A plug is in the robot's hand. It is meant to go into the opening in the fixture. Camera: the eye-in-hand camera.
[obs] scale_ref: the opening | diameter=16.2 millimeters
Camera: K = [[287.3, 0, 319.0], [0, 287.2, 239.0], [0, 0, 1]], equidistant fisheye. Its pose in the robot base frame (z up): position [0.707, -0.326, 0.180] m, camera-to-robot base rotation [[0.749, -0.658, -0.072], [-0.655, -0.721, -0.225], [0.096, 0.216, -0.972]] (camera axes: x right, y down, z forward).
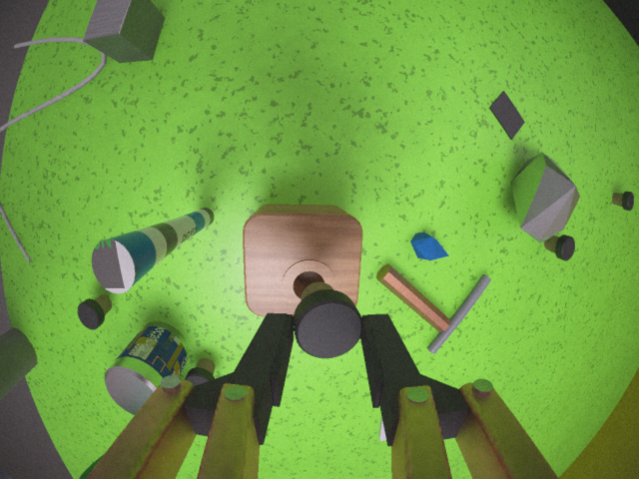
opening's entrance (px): [309, 286]
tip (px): [318, 298]
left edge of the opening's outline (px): [293, 289]
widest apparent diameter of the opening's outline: 32 px
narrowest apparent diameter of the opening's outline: 30 px
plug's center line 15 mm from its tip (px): [324, 315]
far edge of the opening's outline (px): [312, 300]
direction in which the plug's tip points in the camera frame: [-0.14, -0.21, 0.97]
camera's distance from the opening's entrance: 14.4 cm
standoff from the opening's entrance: 29.6 mm
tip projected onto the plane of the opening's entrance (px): [312, 273]
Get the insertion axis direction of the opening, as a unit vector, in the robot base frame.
[0.00, 0.00, -1.00]
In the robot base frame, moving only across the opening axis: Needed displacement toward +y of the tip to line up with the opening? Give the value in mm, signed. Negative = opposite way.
-3.7
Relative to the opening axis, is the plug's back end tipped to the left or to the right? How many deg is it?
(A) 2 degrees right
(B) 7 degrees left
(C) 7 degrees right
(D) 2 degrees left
A
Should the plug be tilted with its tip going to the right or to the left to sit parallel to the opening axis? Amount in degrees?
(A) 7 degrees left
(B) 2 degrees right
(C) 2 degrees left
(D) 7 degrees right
B
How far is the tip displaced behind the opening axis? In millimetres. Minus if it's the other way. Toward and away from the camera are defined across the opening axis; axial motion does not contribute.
-6.2
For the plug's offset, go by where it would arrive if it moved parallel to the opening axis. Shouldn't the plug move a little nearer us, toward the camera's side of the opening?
No
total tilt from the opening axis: 2 degrees
